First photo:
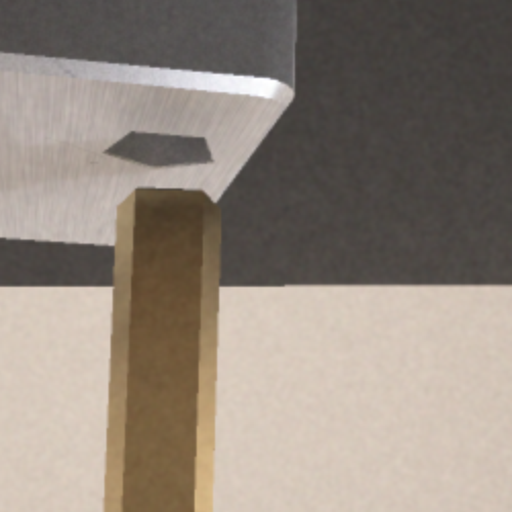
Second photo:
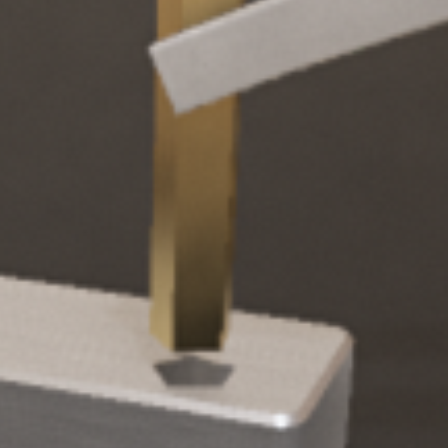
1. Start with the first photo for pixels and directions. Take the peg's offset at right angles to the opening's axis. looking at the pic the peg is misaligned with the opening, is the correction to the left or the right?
to the left
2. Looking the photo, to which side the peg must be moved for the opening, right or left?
Left
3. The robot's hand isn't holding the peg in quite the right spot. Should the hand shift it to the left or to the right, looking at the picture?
It should shift it to the left.
